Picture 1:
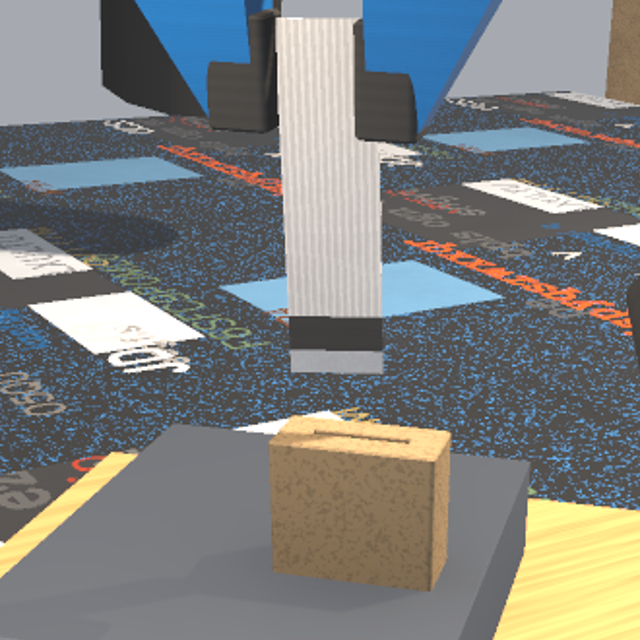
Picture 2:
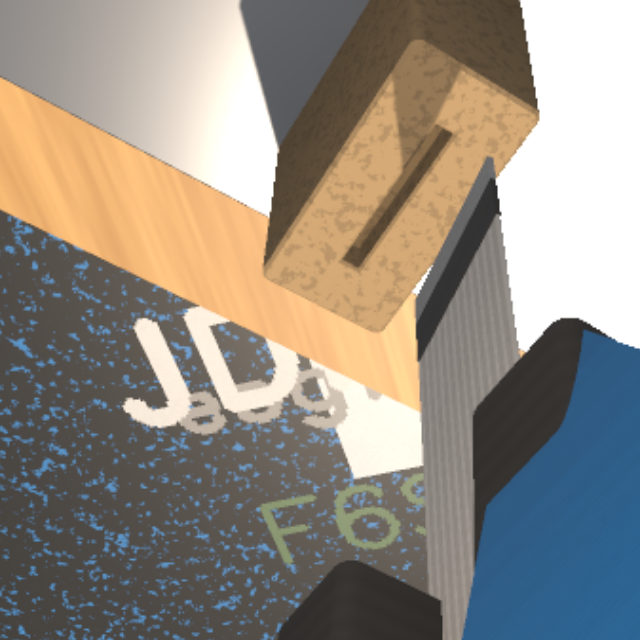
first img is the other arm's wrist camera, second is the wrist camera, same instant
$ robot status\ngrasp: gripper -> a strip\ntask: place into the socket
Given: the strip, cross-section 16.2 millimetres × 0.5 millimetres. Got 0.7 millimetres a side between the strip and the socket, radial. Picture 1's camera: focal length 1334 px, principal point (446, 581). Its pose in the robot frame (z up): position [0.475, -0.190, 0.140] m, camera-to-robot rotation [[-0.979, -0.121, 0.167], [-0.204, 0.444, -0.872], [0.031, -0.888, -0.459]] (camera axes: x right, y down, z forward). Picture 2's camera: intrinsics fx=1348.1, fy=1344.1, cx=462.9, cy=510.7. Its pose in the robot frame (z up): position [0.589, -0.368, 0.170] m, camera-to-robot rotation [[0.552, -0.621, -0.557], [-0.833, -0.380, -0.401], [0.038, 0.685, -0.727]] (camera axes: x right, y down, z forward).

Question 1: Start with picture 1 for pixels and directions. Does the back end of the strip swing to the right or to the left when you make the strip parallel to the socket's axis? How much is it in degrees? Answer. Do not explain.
Right, 1°
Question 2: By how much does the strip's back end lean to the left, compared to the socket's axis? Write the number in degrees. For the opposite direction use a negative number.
1
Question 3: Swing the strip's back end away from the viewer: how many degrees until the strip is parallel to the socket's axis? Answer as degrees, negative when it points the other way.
0
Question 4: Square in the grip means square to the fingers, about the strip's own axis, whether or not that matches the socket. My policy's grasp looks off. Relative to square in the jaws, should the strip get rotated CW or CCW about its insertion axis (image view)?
CW
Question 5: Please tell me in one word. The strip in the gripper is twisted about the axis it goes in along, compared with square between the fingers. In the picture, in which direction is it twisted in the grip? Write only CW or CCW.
CCW
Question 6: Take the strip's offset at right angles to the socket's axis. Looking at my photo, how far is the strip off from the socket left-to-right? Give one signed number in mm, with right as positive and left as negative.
-4 mm
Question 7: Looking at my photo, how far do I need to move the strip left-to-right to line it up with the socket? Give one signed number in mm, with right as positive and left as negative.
+4 mm
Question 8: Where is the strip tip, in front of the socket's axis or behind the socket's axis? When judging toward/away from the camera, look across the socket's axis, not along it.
Behind
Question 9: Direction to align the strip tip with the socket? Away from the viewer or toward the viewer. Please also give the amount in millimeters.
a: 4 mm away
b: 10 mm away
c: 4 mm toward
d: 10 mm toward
c
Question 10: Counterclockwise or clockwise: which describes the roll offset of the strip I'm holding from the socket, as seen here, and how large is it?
Counterclockwise, 9°.
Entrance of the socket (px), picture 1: (361, 436)
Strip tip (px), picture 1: (337, 372)
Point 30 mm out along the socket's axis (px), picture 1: (361, 266)
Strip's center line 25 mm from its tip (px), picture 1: (332, 228)
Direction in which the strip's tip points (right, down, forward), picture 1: [-0.01, 0.89, 0.46]
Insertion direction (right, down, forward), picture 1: [-0.03, 0.89, 0.46]
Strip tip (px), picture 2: (452, 232)
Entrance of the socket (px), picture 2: (395, 200)
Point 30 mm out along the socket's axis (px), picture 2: (396, 391)
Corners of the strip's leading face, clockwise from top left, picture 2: (486, 156), (492, 159), (420, 301), (415, 299)
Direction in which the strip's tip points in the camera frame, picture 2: [-0.05, -0.67, 0.74]
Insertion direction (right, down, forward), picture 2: [-0.04, -0.69, 0.73]
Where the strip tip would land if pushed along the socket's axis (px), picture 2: (449, 174)
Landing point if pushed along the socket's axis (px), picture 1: (337, 427)
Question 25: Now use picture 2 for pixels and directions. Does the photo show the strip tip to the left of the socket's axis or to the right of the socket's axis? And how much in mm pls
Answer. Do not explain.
Right, 5 mm
